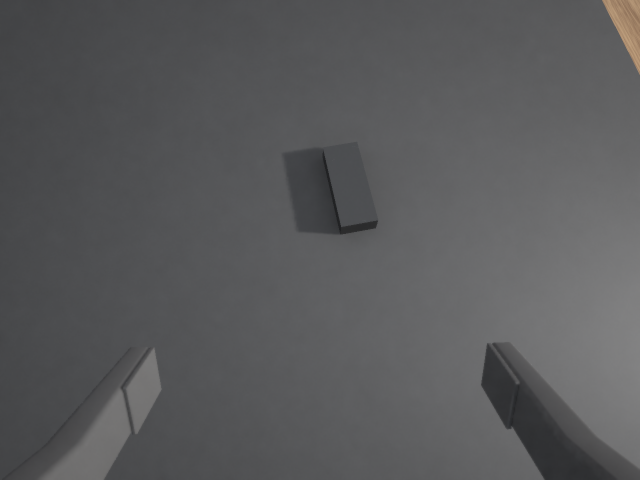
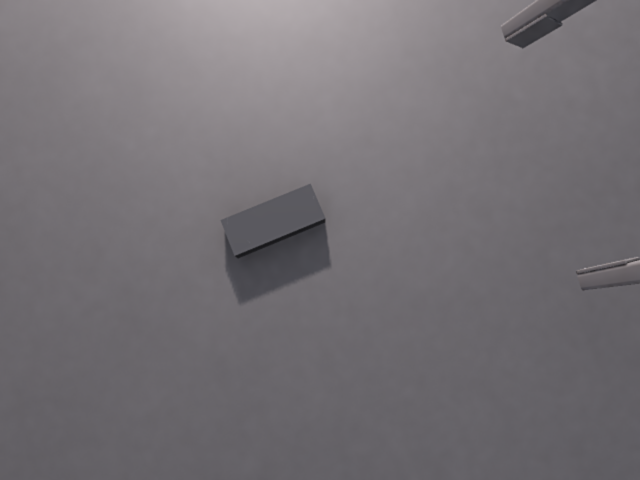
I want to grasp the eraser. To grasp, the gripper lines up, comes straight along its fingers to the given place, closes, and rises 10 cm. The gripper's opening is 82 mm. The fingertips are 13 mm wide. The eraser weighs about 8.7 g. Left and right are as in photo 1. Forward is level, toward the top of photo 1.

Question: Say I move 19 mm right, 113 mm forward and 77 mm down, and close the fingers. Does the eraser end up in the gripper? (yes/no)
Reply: no

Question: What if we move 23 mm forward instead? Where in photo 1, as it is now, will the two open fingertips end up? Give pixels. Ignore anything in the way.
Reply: (170, 279) and (471, 275)

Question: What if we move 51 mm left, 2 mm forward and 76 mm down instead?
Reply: (107, 372) and (297, 370)

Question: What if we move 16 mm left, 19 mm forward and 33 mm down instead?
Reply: (155, 316) and (391, 313)

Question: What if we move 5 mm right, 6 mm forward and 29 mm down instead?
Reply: (210, 354) and (461, 351)

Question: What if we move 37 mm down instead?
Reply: (199, 374) and (442, 371)

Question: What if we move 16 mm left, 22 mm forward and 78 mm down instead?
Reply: (196, 327) and (376, 325)
